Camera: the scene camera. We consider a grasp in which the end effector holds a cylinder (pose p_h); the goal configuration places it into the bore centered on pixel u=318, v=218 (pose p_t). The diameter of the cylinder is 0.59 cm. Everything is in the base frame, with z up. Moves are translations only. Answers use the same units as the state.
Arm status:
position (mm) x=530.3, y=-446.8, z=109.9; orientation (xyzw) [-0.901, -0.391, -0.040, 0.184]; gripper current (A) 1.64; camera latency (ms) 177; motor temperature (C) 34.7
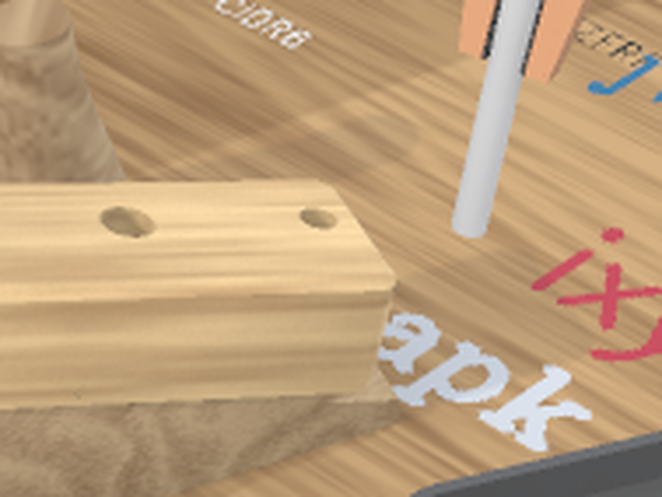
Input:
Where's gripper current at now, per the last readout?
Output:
1.64 A

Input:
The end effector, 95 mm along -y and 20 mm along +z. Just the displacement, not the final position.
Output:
x=0.0, y=-95.0, z=20.0
